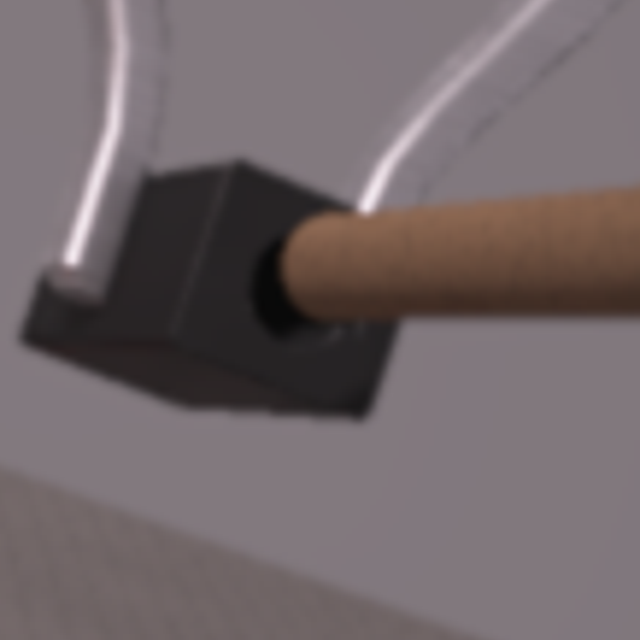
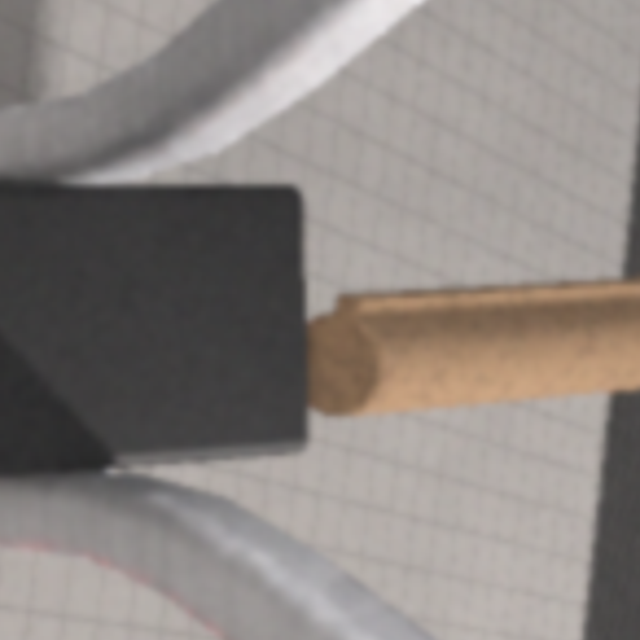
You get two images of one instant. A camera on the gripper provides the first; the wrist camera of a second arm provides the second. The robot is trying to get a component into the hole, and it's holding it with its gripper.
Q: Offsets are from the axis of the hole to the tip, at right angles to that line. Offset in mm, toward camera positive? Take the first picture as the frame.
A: 4.3 mm
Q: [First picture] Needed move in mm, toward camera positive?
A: -4.3 mm
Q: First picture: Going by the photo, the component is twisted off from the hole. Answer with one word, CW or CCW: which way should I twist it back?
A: CW
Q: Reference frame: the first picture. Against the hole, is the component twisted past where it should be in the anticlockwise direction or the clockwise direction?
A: anticlockwise
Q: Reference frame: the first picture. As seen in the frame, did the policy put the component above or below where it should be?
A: Above
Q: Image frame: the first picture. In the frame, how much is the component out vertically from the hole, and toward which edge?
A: 2.2 mm, toward the top edge
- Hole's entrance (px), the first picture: [302, 291]
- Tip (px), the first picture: [330, 268]
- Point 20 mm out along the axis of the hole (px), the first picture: [390, 287]
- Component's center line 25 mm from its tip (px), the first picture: [458, 262]
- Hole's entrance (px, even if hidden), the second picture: [211, 321]
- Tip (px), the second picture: [332, 365]
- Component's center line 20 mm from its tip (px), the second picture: [466, 354]
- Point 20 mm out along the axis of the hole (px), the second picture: [356, 315]
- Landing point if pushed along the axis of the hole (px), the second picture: [215, 371]
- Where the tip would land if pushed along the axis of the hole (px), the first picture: [263, 272]
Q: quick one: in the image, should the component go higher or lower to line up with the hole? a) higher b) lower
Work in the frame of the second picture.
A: a
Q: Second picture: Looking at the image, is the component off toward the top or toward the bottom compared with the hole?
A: It's off toward the bottom of the image.
